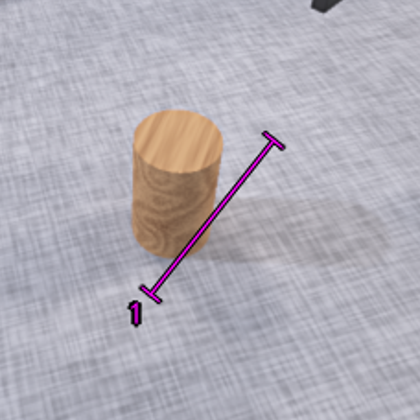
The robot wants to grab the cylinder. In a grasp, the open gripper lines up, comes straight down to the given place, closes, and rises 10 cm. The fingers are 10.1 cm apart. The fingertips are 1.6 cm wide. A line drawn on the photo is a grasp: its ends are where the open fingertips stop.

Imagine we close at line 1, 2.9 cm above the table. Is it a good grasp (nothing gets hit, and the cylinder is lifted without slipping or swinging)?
No.
